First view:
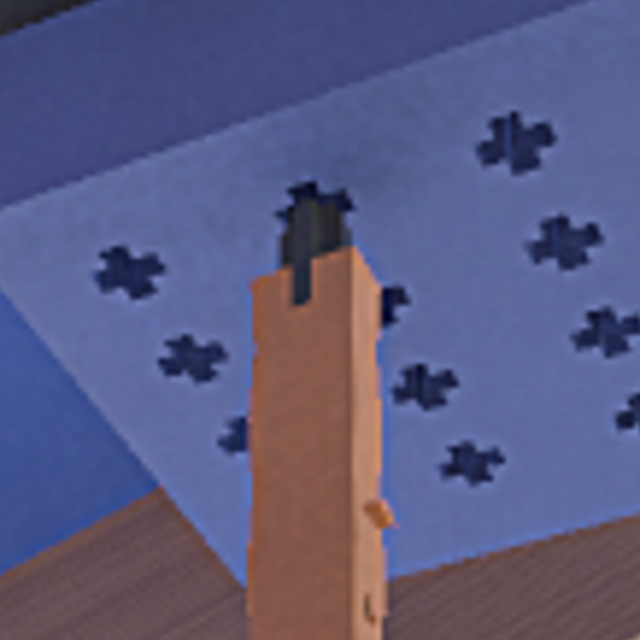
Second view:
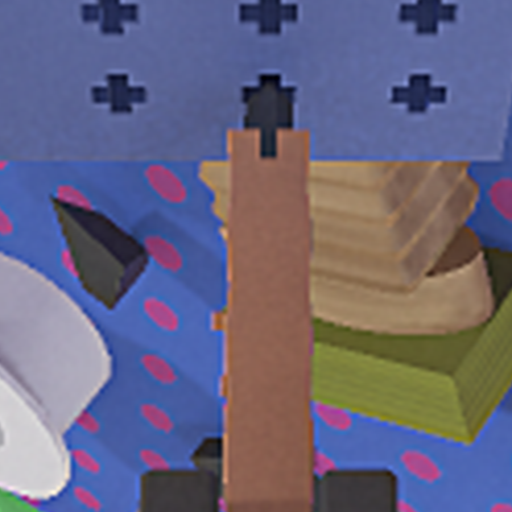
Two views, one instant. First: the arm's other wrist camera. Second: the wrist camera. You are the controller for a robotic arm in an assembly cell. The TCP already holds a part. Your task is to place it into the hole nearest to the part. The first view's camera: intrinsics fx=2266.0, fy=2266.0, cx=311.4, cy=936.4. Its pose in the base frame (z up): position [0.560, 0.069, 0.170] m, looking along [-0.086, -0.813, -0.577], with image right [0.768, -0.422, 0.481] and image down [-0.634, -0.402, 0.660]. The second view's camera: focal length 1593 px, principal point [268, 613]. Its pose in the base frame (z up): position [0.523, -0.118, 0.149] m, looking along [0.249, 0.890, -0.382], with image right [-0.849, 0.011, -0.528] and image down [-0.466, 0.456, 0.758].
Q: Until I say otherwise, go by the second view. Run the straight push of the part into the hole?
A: Yes. It's lined up and straight, so guide it straight in.
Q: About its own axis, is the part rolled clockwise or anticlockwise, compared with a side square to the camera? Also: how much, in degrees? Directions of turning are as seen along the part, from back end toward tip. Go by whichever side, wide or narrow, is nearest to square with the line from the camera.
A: Unclear from this view: probably between 18° clockwise and 10° anticlockwise. I'd look again from closer, or from another side.
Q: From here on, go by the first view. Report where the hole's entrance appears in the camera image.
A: [315, 210]
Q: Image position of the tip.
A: [315, 212]
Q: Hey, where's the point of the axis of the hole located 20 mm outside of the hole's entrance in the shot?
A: [315, 488]
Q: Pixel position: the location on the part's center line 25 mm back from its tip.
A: [315, 566]
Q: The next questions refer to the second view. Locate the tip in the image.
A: [268, 96]
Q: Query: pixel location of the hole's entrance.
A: [268, 94]
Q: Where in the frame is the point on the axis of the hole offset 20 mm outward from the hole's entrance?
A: [268, 290]
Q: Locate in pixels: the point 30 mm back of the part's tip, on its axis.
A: [268, 401]
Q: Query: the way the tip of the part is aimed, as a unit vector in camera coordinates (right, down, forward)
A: [0.00, -0.89, 0.45]
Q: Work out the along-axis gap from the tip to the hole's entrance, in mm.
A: 0.2 mm
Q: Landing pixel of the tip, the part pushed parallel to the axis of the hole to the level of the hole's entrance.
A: [268, 94]
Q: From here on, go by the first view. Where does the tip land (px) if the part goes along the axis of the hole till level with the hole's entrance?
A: [315, 210]
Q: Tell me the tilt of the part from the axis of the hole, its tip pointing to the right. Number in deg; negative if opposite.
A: 0
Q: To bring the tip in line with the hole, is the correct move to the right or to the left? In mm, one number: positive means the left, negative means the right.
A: 0.0
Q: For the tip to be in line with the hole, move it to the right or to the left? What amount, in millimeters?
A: 0.0 mm
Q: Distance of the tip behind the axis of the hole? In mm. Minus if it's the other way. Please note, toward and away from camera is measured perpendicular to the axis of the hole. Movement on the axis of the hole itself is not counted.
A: 0.0
